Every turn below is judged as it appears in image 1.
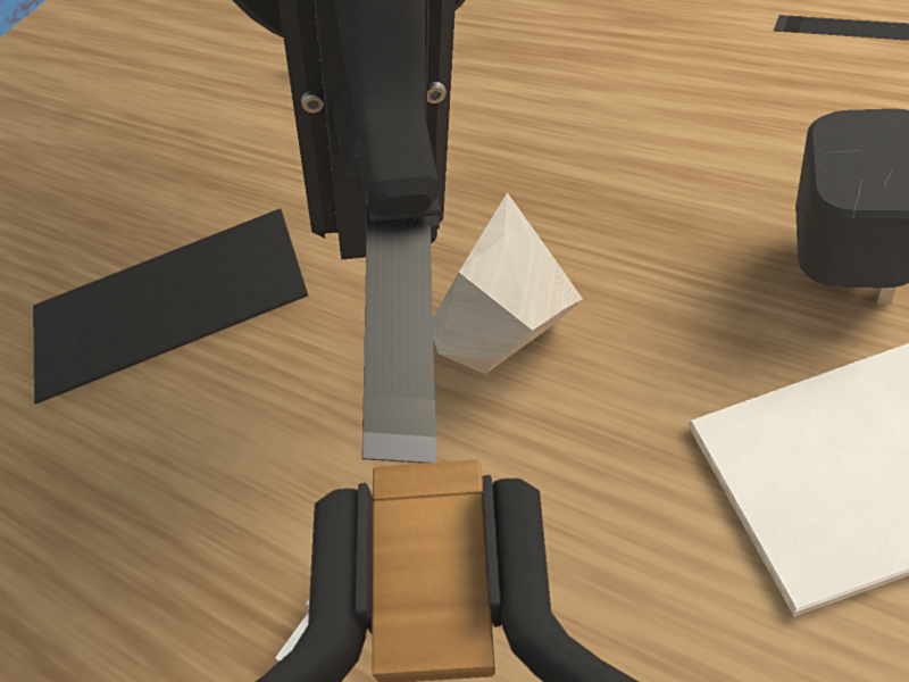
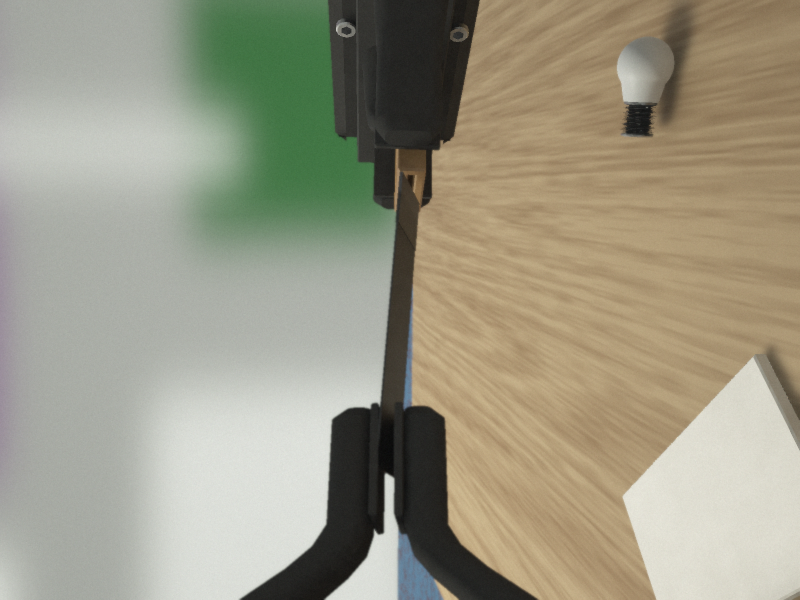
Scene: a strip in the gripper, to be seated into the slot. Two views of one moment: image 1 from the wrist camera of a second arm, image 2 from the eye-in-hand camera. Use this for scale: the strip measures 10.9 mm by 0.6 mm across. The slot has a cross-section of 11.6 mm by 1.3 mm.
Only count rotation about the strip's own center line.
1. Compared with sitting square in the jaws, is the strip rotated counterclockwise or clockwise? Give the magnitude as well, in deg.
12° clockwise
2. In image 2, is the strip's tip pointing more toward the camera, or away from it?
Away
